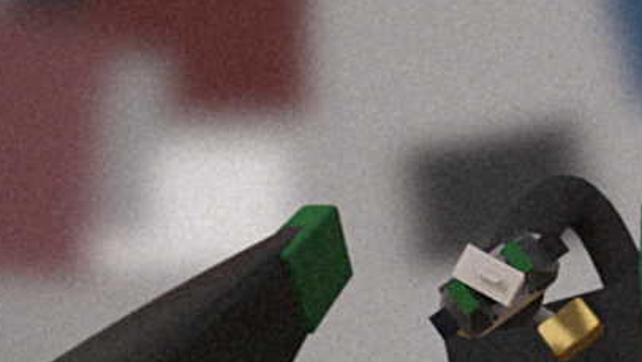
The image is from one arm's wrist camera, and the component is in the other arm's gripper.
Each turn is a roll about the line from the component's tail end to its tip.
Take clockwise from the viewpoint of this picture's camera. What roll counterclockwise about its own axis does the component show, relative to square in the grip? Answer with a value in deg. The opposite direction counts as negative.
26

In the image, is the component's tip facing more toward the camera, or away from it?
toward

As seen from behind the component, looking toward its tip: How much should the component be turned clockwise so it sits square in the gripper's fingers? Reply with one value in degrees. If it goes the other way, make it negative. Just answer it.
-26

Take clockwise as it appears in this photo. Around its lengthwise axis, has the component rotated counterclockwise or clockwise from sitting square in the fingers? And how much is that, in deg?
26 degrees counterclockwise
